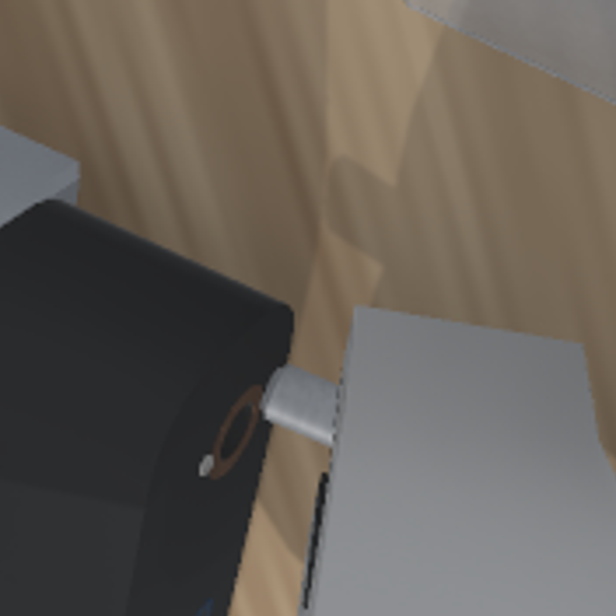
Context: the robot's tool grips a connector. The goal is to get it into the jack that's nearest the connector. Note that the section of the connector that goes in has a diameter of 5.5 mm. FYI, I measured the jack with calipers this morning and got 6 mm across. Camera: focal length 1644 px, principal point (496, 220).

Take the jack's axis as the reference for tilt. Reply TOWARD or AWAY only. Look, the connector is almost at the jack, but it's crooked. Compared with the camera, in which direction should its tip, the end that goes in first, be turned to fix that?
AWAY

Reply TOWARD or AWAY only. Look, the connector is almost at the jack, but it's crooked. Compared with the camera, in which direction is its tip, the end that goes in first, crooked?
TOWARD

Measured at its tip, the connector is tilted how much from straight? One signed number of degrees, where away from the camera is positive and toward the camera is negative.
-8°

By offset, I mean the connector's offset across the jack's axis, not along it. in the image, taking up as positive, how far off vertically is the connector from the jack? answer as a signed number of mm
+5.0 mm

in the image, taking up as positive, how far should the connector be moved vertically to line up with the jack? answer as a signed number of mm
-5.0 mm

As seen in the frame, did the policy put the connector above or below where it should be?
Above

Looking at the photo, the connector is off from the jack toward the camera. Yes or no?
Yes
